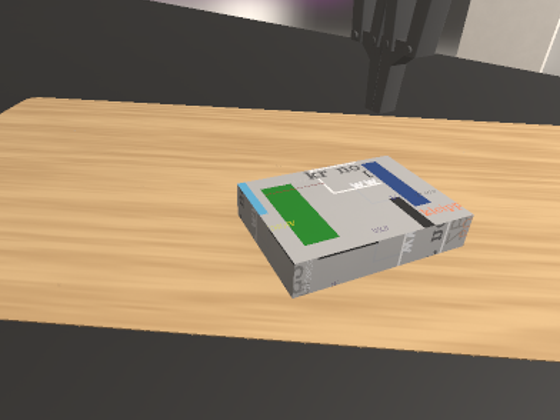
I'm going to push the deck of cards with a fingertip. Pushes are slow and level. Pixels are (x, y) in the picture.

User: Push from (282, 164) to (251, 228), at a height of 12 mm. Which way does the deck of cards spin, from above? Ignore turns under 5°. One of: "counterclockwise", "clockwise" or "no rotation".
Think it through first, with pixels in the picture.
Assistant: In the picture, it goes mostly down.
The center of mass is at (348, 214). Projected to the push's height, it's at (349, 207).
The push's line passes left of the center of mass.
Pushing down, left of the center of mass, turns it counterclockwise.
Answer: counterclockwise
